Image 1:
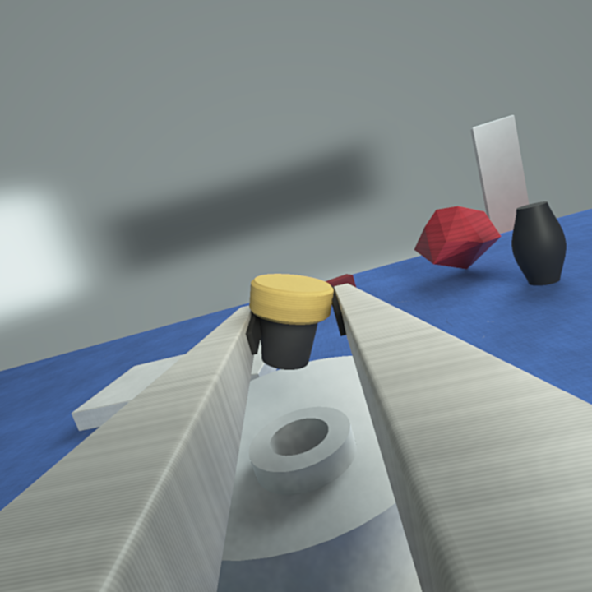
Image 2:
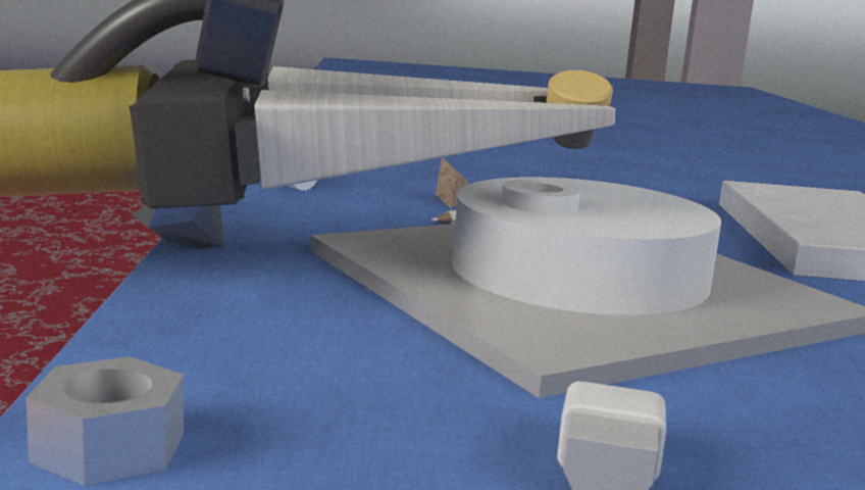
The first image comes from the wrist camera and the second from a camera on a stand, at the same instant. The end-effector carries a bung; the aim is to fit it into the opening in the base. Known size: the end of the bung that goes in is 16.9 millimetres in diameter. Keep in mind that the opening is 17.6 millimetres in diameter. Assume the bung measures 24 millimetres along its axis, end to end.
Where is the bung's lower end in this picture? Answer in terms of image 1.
(285, 359)

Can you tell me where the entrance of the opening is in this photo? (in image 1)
(299, 435)

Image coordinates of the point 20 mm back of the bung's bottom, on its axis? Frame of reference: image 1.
(291, 295)

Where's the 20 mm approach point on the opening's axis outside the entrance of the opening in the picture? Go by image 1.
(278, 372)

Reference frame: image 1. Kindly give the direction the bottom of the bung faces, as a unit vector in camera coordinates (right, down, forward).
[-0.10, 0.96, 0.25]

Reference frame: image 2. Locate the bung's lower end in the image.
(571, 139)

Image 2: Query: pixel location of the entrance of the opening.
(541, 187)

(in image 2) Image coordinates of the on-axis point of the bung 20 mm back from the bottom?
(579, 93)

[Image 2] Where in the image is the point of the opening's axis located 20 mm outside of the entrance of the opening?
(546, 136)

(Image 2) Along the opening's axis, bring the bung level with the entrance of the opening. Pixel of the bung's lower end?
(566, 189)

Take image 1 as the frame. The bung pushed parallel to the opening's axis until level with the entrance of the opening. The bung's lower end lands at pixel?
(303, 416)

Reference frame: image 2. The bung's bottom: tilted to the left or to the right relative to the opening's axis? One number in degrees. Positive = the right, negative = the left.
-2.5

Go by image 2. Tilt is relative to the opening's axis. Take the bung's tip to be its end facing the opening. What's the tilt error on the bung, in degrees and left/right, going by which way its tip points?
2.5° left

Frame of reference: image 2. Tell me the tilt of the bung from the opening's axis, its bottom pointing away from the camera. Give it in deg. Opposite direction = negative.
22.0

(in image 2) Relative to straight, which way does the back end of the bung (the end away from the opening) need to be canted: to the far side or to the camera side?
Far side
